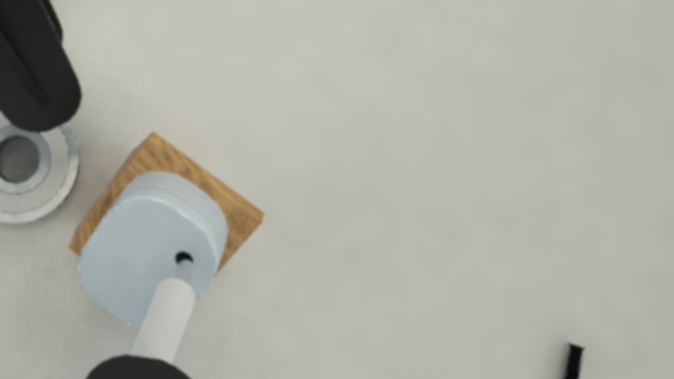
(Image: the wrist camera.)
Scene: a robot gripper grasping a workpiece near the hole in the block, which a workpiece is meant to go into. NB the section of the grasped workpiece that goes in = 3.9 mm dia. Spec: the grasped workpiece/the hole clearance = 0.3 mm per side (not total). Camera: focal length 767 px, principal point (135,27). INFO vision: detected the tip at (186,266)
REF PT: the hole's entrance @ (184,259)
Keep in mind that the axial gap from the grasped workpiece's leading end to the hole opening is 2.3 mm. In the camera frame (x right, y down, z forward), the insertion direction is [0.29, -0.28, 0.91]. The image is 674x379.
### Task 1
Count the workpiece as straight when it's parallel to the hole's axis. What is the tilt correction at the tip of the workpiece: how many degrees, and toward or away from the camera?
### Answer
3° away from the camera

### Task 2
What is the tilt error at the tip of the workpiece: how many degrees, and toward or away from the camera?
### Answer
3° toward the camera
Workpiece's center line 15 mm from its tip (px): (169,310)
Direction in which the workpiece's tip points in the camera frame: [0.30, -0.34, 0.89]
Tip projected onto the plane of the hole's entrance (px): (189,261)

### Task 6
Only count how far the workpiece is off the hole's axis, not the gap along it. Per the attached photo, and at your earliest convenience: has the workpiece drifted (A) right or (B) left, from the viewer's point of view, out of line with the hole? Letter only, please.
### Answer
A

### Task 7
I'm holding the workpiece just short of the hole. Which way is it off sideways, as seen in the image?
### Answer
Right.
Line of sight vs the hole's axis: 36°
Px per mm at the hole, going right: 4.4
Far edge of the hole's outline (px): (181,267)
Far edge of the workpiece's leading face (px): (184,273)
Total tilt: 3°
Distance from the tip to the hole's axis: 1.2 mm
